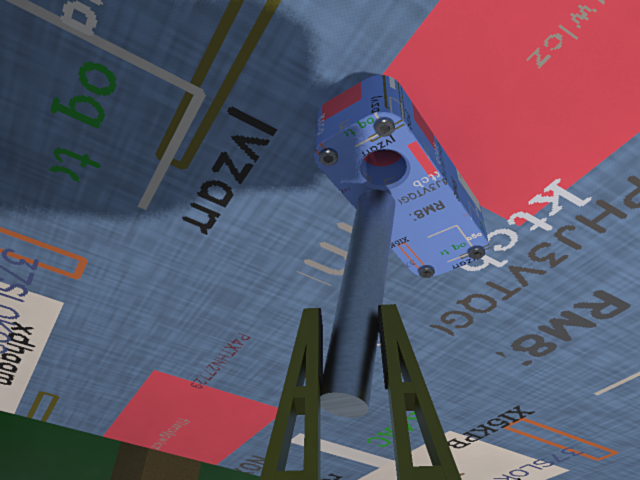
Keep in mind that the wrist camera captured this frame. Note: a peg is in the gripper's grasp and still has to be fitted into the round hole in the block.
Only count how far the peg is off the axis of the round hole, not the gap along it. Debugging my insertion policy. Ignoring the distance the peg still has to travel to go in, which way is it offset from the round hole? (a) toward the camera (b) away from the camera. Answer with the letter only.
b

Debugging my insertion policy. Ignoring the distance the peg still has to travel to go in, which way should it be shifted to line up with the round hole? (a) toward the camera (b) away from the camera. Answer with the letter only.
a

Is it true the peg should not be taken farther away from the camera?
Yes

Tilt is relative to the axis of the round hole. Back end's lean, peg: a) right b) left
b

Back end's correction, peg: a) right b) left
a

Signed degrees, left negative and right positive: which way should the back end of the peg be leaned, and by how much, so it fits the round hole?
+8°

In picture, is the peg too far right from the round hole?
No
